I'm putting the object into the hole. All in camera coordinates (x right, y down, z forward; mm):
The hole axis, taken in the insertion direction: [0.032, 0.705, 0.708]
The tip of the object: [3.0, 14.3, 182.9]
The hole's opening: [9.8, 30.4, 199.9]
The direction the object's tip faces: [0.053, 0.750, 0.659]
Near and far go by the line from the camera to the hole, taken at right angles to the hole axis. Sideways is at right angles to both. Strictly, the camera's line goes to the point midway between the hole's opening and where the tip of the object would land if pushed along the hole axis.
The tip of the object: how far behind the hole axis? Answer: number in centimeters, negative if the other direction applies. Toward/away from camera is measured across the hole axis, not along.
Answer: -0.06
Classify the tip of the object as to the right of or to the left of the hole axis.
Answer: Left
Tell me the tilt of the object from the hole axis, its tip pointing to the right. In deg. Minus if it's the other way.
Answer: 1
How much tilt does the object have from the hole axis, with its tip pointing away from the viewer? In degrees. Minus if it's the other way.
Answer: -4
